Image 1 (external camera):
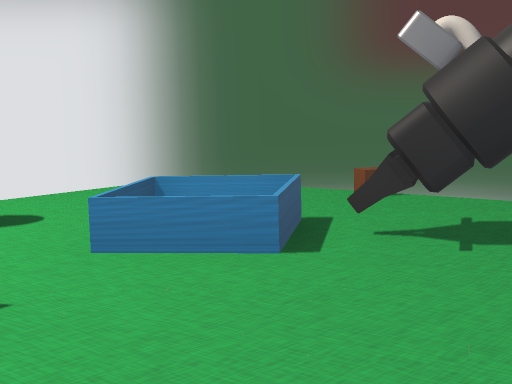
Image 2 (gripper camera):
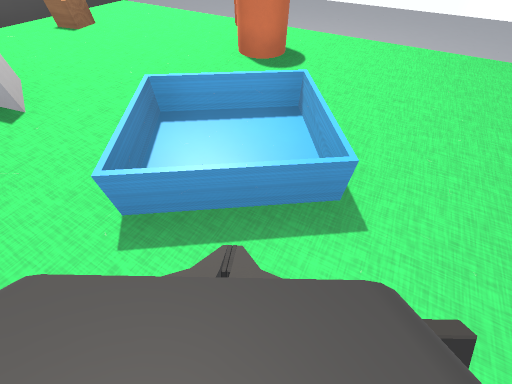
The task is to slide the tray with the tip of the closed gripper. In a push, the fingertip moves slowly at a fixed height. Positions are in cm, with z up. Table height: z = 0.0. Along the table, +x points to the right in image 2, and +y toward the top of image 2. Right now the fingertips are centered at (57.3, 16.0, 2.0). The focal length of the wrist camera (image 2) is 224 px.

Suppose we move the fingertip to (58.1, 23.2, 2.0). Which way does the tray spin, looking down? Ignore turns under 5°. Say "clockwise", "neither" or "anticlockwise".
anticlockwise

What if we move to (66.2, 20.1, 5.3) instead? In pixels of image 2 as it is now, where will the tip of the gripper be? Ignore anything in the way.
(416, 149)
